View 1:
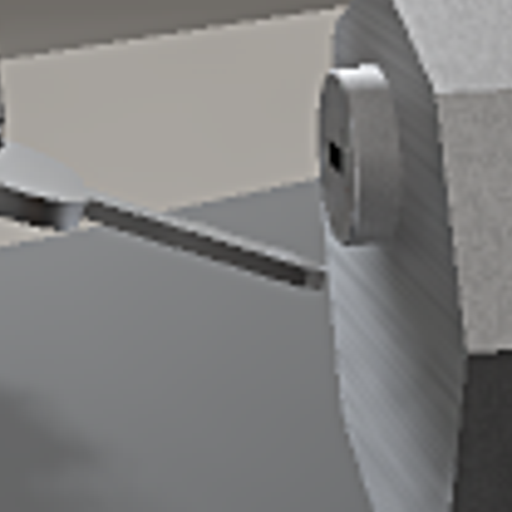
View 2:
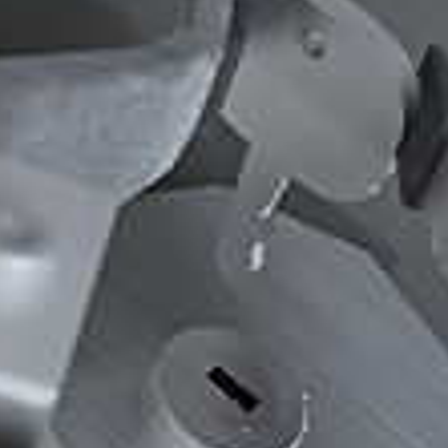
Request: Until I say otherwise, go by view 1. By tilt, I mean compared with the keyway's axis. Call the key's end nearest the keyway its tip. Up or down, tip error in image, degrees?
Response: Down 20.0°
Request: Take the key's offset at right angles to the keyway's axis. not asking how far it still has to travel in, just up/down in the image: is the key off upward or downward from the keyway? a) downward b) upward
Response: a
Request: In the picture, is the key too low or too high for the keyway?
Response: It's too low in the picture.
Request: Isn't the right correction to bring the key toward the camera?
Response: No
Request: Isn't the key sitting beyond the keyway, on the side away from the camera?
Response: No
